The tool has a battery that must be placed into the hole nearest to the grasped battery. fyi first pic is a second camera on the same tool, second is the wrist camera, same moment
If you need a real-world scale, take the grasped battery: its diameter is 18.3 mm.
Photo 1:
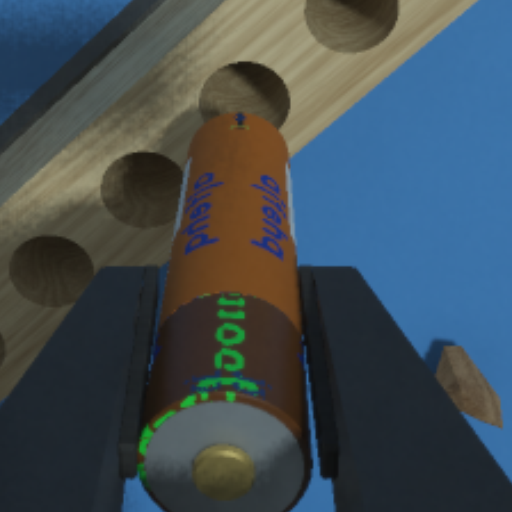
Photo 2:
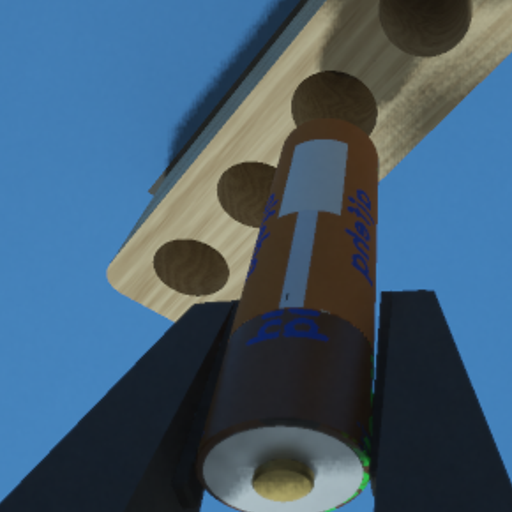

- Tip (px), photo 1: (238, 157)
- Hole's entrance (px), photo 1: (244, 103)
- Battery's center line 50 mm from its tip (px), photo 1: (228, 360)
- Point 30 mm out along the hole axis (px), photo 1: (247, 182)
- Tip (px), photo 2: (330, 160)
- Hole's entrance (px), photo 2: (334, 111)
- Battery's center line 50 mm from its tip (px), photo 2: (300, 364)
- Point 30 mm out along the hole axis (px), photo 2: (316, 183)
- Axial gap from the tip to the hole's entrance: 21.9 mm
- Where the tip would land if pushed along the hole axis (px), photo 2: (341, 111)
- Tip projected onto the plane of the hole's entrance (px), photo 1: (237, 103)
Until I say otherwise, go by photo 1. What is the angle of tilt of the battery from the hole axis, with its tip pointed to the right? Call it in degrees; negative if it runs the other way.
+2
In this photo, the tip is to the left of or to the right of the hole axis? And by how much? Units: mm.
Left, 1.5 mm
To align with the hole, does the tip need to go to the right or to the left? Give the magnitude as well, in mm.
Right, 1.5 mm
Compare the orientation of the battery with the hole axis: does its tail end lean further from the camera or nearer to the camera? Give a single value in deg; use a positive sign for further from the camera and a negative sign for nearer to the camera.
-1
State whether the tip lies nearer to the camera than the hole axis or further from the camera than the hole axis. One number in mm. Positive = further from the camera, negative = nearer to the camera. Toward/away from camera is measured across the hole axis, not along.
-0.1
